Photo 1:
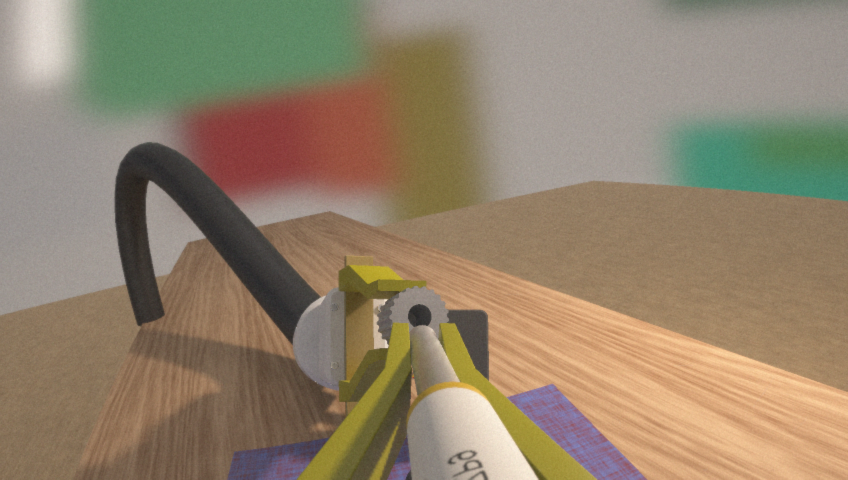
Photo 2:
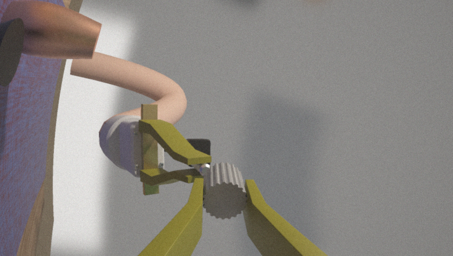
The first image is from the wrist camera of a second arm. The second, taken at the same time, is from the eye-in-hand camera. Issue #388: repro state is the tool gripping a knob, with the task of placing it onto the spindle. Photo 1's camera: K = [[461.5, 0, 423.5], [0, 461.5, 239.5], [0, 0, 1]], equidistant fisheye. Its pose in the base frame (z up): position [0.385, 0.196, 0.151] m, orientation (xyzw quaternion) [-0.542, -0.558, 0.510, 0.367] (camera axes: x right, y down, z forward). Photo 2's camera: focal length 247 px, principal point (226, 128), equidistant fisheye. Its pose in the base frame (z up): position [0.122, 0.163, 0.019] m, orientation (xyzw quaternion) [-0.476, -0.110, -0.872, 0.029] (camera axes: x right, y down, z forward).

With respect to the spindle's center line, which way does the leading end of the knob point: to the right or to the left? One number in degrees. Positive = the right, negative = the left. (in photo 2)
+16
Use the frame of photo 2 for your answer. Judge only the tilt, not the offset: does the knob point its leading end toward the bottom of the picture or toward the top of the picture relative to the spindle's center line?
Up
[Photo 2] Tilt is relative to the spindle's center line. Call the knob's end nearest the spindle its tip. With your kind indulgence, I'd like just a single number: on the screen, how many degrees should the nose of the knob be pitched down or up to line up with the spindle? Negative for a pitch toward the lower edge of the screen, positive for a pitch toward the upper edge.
-13°
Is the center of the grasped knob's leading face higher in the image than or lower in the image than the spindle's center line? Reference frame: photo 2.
Higher
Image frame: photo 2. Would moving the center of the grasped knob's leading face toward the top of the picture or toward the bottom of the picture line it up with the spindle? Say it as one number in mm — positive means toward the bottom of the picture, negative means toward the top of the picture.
+1
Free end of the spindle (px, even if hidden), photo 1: (421, 338)
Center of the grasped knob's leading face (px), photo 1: (419, 316)
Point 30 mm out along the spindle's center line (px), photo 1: (415, 320)
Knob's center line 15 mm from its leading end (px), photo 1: (408, 320)
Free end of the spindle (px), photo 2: (206, 170)
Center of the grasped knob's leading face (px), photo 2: (222, 179)
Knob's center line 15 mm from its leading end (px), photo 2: (224, 193)
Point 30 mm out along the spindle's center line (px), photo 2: (220, 182)
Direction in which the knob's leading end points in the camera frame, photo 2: [-0.06, -0.28, 0.96]
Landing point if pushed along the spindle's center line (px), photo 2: (208, 168)
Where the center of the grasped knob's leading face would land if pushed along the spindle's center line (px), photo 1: (426, 332)
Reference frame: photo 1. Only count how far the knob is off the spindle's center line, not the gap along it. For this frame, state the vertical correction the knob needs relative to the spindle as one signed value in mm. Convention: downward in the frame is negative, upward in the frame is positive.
-2 mm
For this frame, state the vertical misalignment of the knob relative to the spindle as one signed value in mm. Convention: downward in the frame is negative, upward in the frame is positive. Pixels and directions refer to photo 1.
+2 mm
